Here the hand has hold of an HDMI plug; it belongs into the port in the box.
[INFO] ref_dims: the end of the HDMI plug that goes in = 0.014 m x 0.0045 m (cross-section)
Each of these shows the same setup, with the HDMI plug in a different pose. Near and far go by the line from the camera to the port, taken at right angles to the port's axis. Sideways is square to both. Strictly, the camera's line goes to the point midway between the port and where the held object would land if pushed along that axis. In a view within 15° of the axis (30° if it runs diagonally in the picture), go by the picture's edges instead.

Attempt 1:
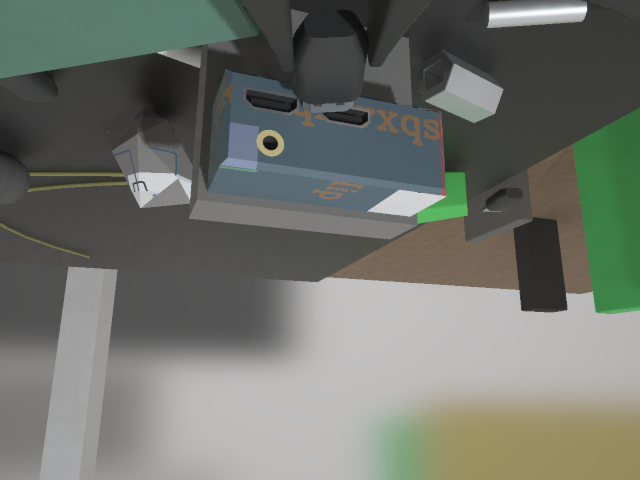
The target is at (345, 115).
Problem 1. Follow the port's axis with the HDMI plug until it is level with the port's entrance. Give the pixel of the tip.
(324, 109)
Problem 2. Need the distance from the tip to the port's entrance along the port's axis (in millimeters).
2.5

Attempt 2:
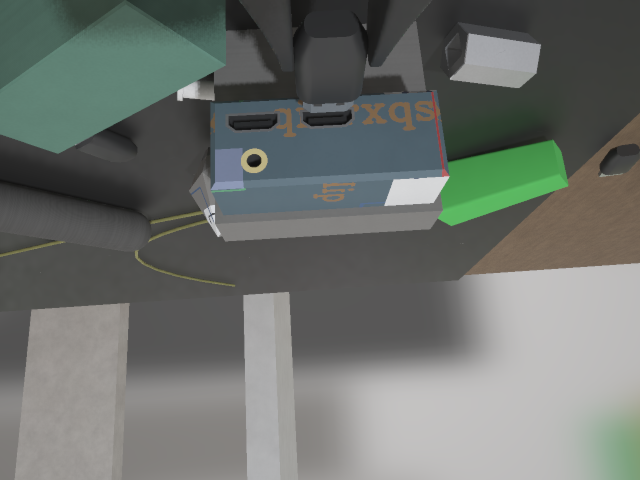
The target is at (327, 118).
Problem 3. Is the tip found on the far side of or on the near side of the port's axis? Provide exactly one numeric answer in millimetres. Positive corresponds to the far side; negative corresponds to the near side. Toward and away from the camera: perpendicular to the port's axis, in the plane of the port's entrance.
0.0
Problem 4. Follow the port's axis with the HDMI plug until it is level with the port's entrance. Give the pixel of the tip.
(327, 118)
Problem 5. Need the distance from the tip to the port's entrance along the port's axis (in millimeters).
7.1

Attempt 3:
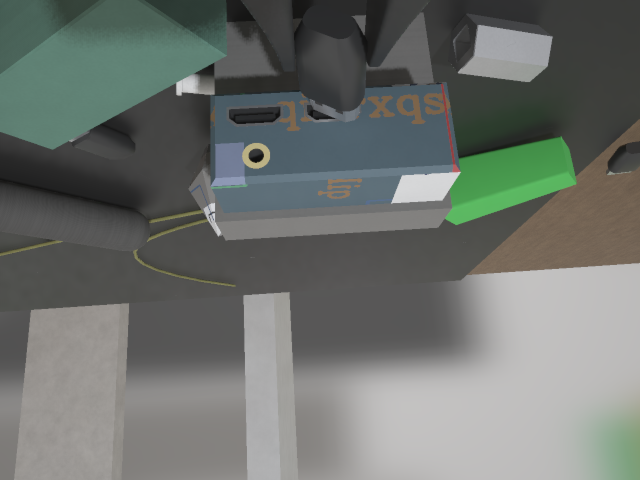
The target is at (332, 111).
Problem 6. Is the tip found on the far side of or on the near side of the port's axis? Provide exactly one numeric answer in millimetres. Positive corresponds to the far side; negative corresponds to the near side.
0.0
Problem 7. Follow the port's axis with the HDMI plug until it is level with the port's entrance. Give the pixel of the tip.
(332, 111)
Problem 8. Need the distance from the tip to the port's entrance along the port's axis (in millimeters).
0.7

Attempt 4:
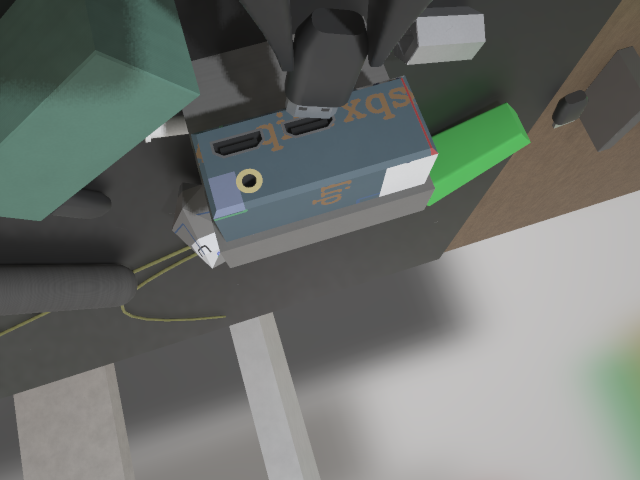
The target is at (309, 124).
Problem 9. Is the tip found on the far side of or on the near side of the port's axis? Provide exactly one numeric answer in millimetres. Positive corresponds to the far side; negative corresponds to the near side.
-1.9
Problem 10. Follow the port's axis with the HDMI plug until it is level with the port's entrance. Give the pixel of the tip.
(311, 129)
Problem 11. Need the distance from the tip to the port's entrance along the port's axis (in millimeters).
10.3

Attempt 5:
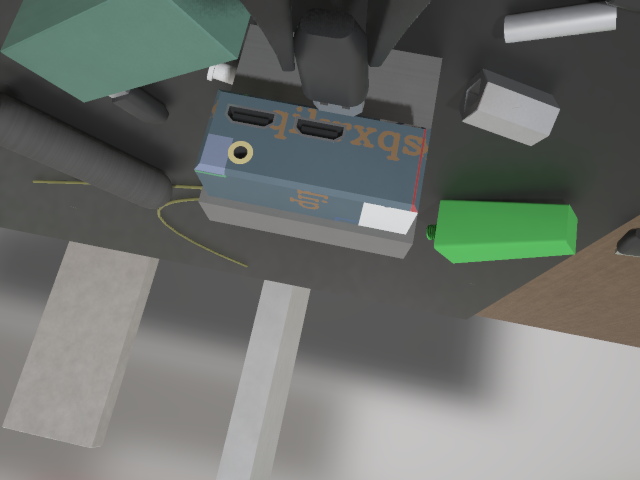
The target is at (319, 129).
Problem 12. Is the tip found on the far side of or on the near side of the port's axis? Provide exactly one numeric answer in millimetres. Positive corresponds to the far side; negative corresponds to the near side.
-0.4
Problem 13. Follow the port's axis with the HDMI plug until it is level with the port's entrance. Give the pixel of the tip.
(336, 131)
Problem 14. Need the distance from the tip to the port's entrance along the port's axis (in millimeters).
14.6

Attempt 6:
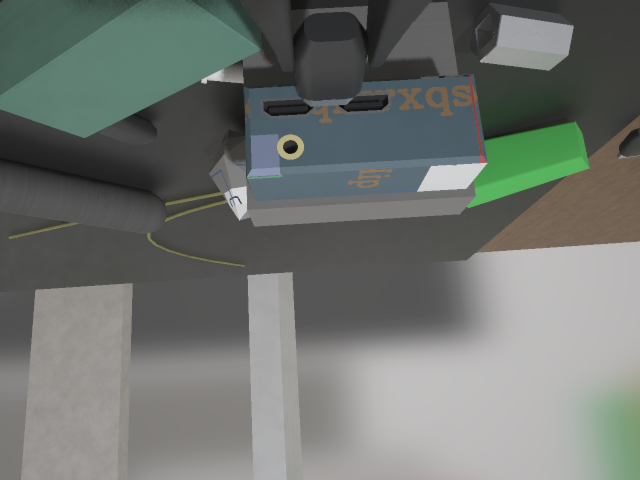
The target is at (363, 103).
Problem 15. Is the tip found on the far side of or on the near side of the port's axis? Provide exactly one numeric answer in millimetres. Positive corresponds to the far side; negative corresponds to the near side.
-2.0
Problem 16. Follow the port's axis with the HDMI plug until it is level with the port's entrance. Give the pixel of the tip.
(328, 106)
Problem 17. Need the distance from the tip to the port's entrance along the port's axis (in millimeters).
4.3

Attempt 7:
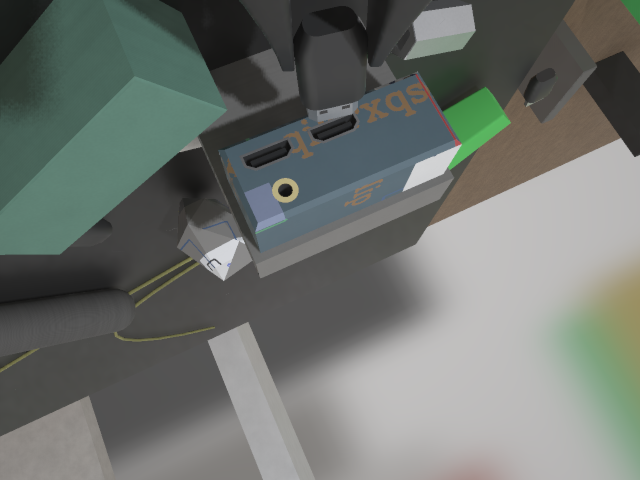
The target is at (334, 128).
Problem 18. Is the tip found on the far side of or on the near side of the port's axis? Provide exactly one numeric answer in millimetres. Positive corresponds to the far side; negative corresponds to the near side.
-1.9
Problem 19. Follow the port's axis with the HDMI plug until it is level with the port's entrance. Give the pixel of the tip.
(330, 133)
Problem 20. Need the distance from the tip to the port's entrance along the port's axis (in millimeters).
12.3

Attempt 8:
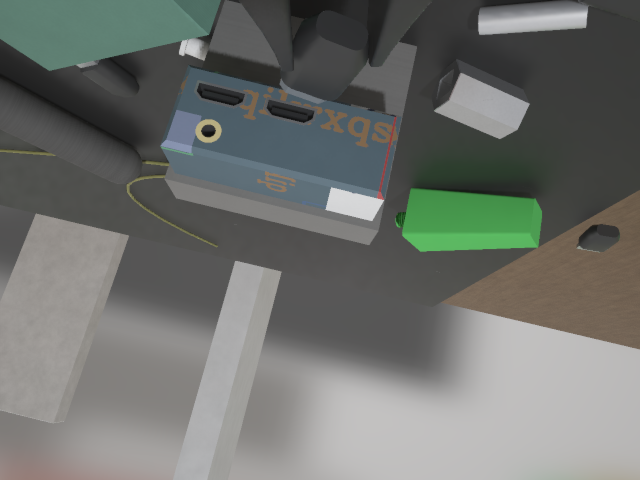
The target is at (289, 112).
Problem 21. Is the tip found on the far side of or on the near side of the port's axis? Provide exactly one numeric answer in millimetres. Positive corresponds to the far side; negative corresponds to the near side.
-0.4
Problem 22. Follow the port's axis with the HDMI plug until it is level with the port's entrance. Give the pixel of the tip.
(301, 114)
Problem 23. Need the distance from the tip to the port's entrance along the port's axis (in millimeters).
13.3
